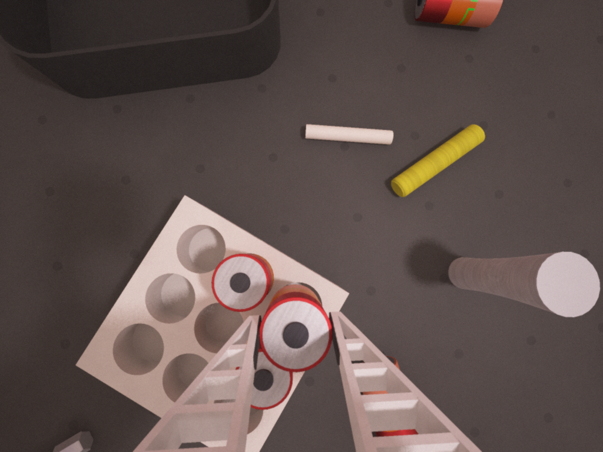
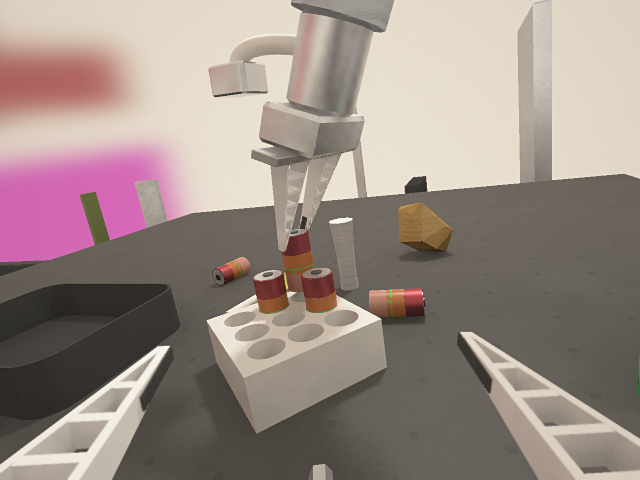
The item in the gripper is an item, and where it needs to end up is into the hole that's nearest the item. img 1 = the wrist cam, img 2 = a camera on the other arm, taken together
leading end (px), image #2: [302, 286]
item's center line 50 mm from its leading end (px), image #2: [293, 232]

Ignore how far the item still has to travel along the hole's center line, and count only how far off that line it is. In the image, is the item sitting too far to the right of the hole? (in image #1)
No

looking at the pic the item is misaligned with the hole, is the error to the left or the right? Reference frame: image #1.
to the left
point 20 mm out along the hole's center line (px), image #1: [298, 313]
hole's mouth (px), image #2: [305, 295]
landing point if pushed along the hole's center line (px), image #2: [304, 296]
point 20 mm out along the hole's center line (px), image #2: [301, 274]
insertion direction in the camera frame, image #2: [0.15, 0.96, 0.24]
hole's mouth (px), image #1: [297, 307]
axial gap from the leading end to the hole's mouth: 9.5 mm
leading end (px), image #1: [294, 310]
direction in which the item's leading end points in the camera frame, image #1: [-0.03, 0.09, 1.00]
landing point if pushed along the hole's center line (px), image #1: [294, 306]
